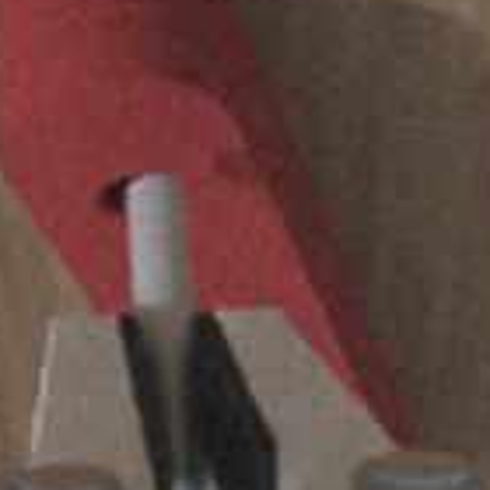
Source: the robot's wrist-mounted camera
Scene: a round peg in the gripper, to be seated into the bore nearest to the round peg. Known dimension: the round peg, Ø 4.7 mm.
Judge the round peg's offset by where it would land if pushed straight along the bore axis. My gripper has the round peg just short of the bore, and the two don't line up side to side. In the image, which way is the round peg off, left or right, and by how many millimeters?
Right, 1.8 mm

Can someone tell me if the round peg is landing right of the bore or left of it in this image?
It's landing right of it.

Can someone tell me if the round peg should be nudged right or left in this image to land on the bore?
It should be nudged left.

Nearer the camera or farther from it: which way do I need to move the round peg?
Farther from it.

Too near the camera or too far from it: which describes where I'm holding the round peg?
Too near the camera.

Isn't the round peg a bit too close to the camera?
Yes
